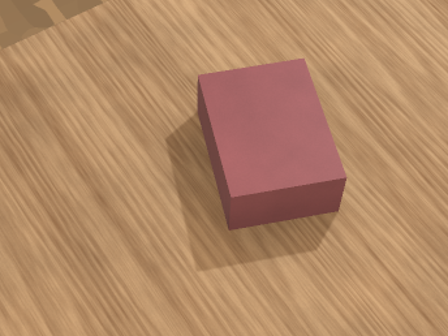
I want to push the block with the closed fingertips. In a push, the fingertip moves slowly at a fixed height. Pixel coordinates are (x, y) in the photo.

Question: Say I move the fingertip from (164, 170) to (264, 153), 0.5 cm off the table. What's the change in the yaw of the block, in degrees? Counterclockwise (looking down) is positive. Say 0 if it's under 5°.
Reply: 0
